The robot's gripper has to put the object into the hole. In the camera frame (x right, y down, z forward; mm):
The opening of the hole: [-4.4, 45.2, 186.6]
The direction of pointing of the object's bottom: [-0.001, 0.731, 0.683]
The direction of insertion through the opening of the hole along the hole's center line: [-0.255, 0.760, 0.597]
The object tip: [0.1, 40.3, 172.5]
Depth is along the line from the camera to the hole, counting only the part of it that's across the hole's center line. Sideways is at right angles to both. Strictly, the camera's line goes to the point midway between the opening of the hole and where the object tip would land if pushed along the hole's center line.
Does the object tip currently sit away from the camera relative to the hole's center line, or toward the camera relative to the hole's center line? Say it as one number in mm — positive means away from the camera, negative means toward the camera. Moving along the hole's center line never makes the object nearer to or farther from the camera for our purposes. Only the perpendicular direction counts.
-7.5
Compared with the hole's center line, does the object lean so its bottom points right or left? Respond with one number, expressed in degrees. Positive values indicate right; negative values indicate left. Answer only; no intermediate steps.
13
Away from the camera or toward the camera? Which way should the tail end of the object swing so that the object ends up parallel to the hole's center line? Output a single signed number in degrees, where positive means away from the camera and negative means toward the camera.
9
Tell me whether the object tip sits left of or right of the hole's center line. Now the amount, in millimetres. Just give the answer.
Right, 3.4 mm
